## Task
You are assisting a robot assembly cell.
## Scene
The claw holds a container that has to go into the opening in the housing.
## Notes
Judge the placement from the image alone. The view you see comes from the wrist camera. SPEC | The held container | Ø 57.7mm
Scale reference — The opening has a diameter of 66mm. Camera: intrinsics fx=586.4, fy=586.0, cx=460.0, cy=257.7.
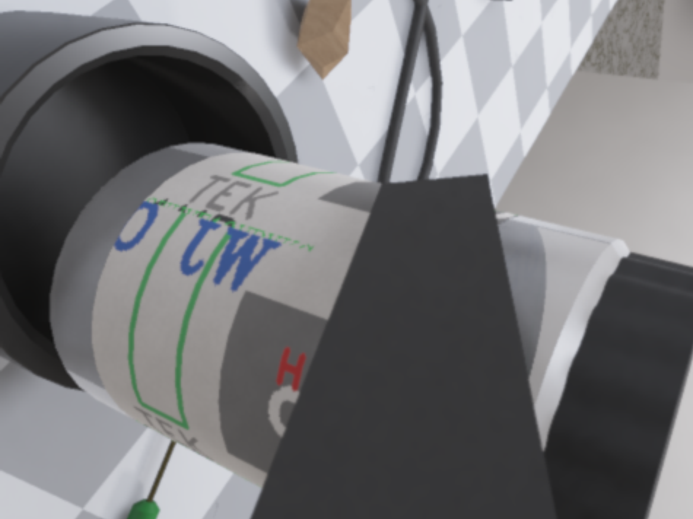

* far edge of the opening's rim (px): (274, 255)
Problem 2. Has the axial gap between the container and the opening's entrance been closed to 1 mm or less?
no
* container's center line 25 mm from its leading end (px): (275, 309)
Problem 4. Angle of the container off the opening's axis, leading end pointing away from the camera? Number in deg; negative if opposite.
-1
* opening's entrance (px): (175, 217)
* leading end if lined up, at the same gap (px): (191, 222)
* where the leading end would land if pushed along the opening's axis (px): (171, 271)
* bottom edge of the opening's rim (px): (116, 366)
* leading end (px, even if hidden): (187, 276)
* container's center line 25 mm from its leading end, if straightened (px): (274, 308)
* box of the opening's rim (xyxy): [0, 56, 285, 366]
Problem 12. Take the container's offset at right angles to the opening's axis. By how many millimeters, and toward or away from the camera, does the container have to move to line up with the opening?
4.0 mm toward the camera.
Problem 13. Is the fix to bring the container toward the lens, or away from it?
Toward the lens, 4.0 mm.
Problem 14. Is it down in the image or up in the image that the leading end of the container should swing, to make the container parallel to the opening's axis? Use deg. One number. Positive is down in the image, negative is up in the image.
+1
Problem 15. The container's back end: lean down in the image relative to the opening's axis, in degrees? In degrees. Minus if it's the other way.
+1
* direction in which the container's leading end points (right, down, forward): [-0.88, -0.24, 0.40]
